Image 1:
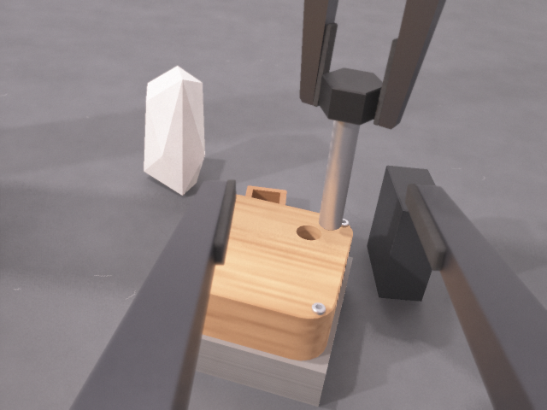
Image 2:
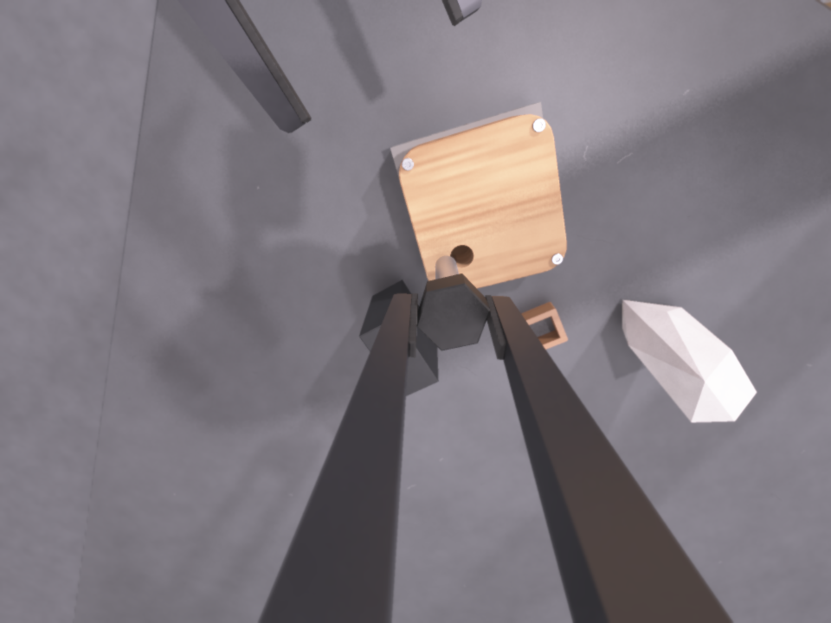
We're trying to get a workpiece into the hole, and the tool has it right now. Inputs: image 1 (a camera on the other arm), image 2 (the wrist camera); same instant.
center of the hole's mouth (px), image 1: [309, 232]
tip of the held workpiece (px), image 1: [329, 225]
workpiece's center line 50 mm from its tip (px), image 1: [347, 119]
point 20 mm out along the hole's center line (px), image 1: [315, 193]
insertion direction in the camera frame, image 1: [-0.10, 0.84, 0.53]
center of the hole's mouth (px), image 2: [461, 256]
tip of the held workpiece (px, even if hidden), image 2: [445, 265]
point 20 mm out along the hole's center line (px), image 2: [465, 270]
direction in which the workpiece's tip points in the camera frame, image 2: [0.04, -0.36, 0.93]
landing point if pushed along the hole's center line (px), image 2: [445, 261]
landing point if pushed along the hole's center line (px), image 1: [327, 236]

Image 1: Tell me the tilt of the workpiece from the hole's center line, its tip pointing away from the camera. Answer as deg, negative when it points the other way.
+4

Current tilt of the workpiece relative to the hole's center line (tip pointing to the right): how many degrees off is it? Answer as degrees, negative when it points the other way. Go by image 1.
+1

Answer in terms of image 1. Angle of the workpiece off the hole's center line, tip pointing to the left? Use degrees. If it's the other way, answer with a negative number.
-1

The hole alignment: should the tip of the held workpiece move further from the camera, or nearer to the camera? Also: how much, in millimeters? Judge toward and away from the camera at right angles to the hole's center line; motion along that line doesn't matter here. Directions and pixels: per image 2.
nearer, 0.9 mm

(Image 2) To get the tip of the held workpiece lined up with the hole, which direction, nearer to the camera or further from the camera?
nearer

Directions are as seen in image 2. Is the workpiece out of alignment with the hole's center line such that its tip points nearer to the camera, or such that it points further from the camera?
further

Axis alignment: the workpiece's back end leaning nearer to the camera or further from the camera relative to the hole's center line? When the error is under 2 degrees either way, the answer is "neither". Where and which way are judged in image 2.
nearer
